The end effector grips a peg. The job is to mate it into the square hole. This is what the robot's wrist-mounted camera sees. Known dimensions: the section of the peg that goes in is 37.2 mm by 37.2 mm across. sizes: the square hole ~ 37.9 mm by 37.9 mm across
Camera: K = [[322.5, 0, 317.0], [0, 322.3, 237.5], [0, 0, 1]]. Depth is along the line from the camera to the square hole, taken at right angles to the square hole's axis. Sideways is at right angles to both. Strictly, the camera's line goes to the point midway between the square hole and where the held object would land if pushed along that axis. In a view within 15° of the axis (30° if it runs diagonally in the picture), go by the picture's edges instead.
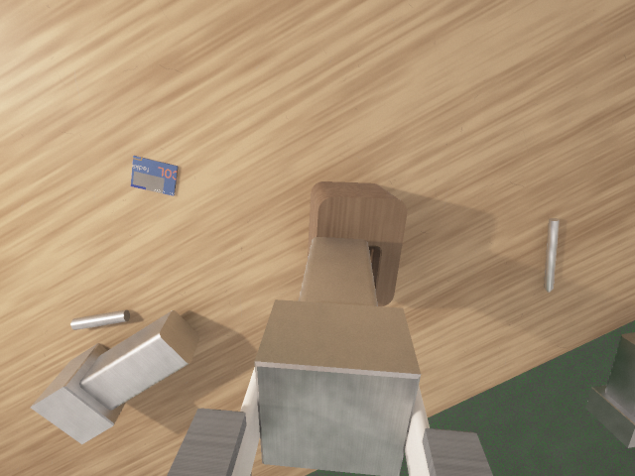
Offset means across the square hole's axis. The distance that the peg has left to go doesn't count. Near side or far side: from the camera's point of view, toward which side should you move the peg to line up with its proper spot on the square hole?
Far side

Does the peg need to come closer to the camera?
No.

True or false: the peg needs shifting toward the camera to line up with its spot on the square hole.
False

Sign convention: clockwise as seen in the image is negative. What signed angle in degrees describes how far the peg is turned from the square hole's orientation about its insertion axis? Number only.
1.9

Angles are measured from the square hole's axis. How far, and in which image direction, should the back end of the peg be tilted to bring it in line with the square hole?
11.3° to the right

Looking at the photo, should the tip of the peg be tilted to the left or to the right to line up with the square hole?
To the left.

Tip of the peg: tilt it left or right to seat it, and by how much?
Left by 11.3°

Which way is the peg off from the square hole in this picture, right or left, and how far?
Left, 7.0 mm
